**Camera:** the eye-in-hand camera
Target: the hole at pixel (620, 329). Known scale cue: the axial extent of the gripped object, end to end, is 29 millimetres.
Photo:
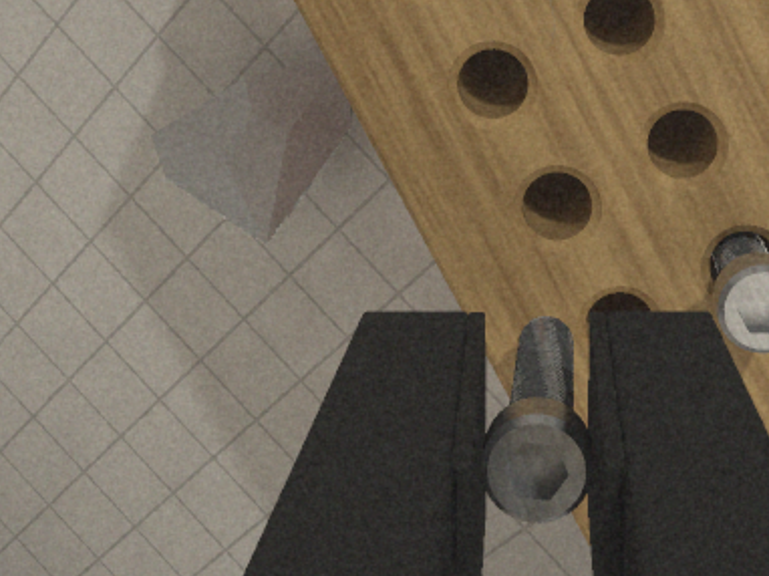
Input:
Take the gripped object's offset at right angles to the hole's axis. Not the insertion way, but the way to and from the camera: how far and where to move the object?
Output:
1.2 mm farther from the camera
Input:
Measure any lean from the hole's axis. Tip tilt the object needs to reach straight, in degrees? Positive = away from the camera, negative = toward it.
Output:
-4°
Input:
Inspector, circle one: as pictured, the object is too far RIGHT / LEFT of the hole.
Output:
Left
